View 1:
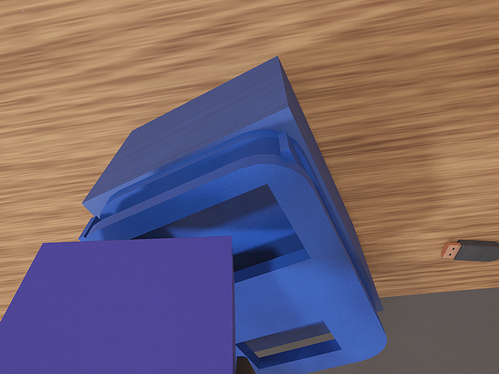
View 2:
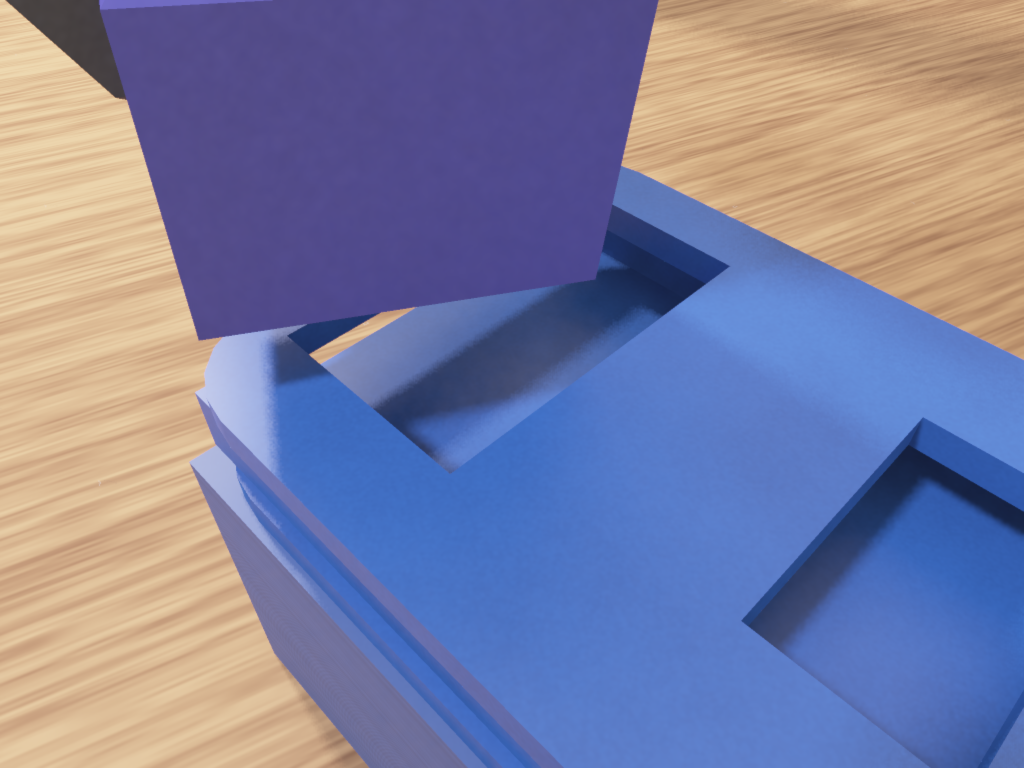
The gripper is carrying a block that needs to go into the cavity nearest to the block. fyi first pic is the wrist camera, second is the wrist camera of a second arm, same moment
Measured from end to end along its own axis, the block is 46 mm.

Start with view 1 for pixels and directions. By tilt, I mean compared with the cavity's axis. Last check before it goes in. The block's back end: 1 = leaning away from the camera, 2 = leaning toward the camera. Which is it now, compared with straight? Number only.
1
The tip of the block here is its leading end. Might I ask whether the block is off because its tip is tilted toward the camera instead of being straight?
Yes
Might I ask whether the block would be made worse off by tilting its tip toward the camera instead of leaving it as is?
Yes
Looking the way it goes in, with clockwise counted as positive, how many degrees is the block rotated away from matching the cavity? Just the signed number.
+27.0
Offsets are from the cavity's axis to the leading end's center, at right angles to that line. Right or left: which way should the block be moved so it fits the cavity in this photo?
right
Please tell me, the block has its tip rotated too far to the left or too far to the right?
Too far to the left.
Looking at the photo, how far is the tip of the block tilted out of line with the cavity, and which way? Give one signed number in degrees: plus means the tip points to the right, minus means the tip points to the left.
-5.0°
